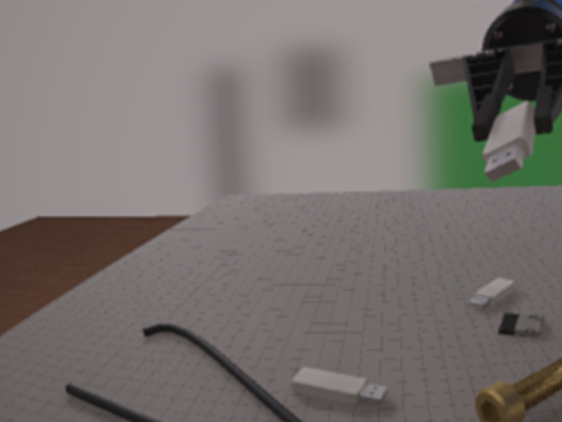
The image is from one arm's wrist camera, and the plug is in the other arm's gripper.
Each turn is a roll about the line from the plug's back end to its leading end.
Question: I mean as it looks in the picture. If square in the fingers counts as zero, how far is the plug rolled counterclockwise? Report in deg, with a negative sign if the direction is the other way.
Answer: +20
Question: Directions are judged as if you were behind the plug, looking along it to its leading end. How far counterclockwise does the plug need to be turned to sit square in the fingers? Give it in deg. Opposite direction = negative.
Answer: +20
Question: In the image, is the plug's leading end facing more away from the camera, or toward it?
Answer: toward
